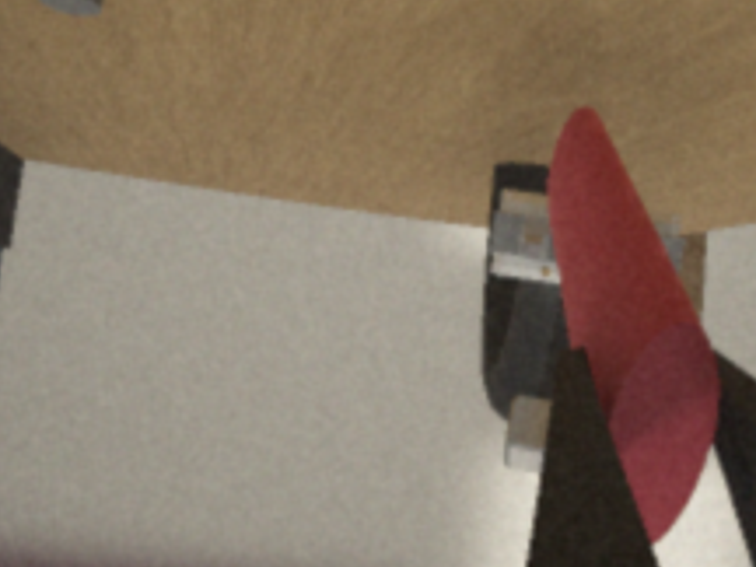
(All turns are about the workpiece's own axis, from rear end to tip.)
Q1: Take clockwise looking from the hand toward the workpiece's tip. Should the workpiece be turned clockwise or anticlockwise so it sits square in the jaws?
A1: Anticlockwise
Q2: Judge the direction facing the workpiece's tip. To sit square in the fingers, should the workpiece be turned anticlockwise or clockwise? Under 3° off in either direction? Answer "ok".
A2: Clockwise
